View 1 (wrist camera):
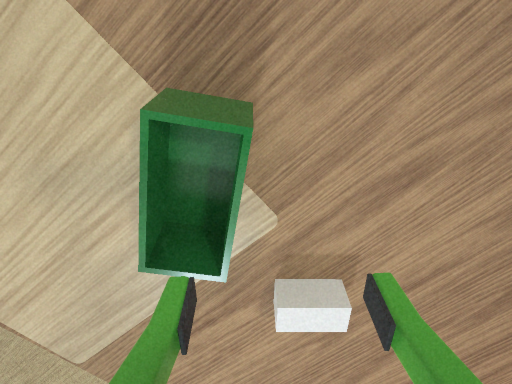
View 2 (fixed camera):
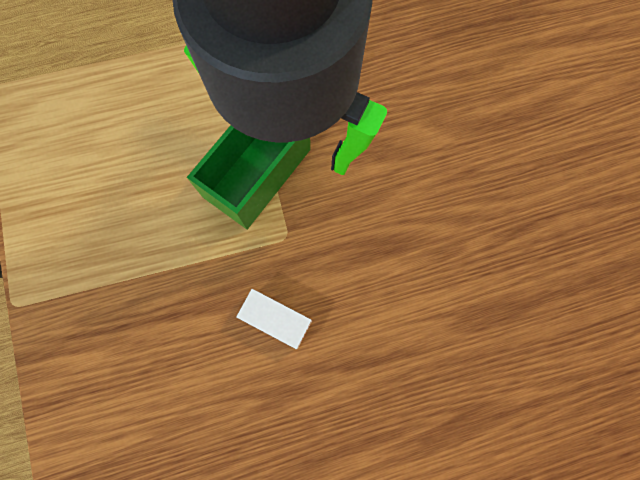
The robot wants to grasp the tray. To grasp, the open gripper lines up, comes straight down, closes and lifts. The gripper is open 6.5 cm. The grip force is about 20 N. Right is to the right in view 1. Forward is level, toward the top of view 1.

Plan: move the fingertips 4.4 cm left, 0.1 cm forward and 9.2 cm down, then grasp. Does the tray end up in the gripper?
Yes

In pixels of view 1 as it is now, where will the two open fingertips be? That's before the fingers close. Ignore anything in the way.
(146, 181) and (250, 180)
